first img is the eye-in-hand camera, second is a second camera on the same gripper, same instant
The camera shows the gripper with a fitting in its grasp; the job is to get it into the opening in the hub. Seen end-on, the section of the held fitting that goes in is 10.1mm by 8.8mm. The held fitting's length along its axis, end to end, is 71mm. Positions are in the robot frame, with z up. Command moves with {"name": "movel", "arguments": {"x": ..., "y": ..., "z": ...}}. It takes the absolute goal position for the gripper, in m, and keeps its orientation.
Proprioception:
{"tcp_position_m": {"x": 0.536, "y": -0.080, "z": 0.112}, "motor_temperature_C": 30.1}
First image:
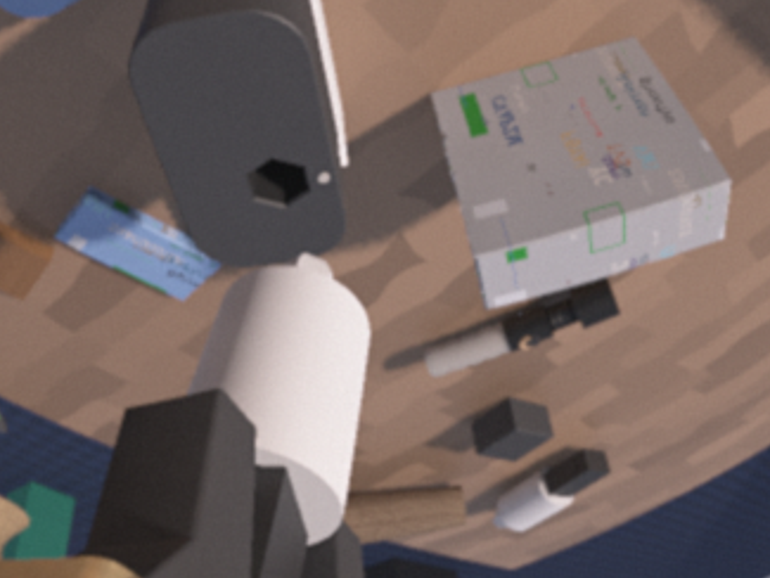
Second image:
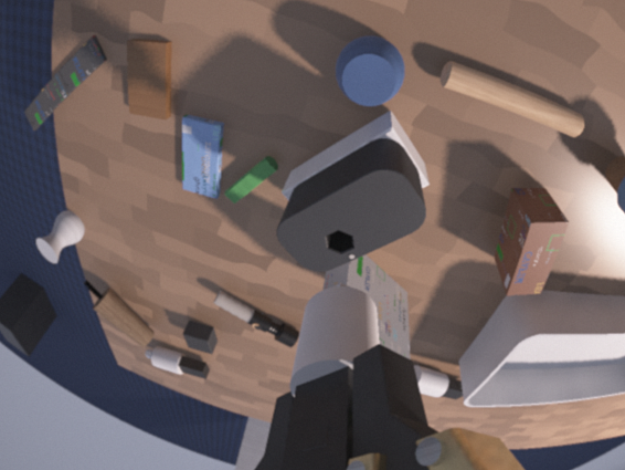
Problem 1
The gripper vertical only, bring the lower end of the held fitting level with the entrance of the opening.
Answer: {"name": "movel", "arguments": {"x": 0.536, "y": -0.080, "z": 0.090}}

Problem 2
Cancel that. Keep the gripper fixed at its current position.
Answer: {"name": "movel", "arguments": {"x": 0.536, "y": -0.080, "z": 0.112}}

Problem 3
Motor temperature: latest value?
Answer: 30.1 C
